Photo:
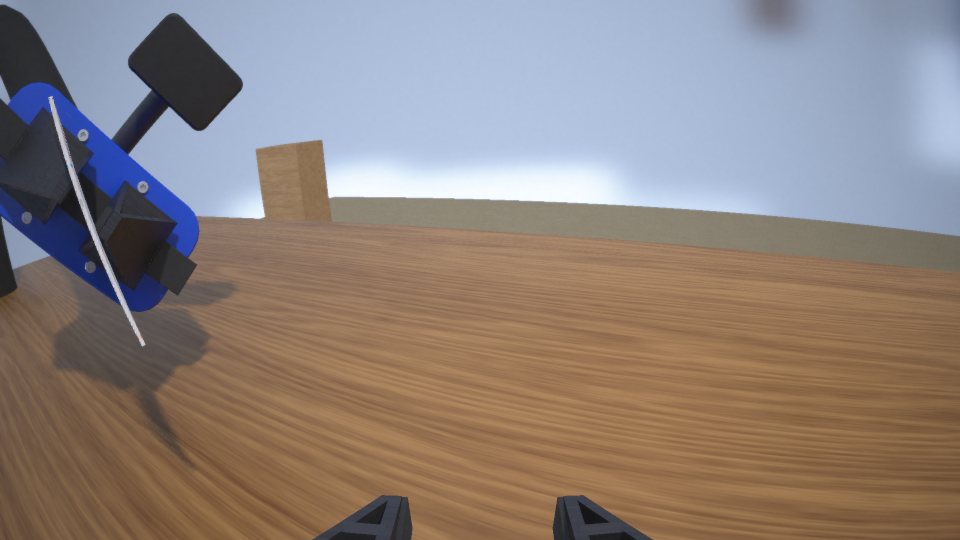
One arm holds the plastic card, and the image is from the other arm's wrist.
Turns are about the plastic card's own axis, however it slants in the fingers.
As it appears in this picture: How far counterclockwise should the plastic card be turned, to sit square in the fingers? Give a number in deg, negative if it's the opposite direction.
31

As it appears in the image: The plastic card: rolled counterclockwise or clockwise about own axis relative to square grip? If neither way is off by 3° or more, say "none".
Clockwise
